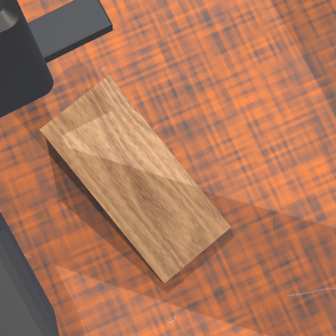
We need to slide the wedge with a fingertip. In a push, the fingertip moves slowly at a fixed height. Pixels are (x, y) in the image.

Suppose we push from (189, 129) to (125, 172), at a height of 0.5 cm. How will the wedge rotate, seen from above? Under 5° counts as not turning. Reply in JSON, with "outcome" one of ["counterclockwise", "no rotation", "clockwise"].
{"outcome": "clockwise"}
